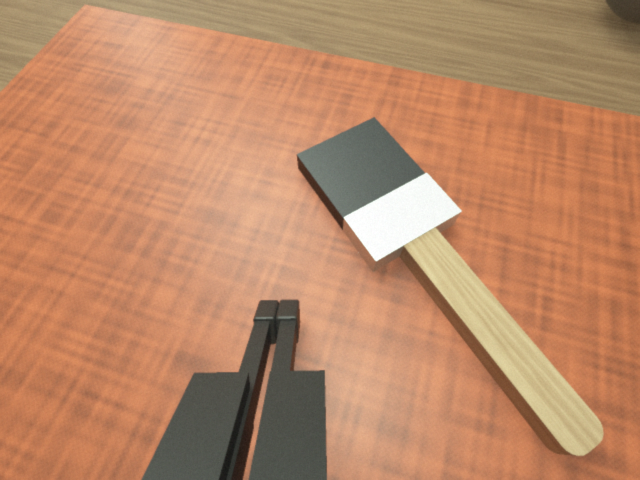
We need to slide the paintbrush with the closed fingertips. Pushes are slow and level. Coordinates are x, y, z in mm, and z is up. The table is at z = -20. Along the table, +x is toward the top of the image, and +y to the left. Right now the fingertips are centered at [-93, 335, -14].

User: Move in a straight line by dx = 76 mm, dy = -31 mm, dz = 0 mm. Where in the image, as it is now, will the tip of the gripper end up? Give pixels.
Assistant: [345, 169]

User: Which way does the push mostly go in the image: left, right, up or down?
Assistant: up

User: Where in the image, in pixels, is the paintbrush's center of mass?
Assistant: [412, 236]

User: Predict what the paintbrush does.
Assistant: It slides, and turns clockwise by about 15° (seen from above).

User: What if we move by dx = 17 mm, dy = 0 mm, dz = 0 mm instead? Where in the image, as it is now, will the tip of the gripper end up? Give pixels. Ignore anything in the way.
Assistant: [281, 275]
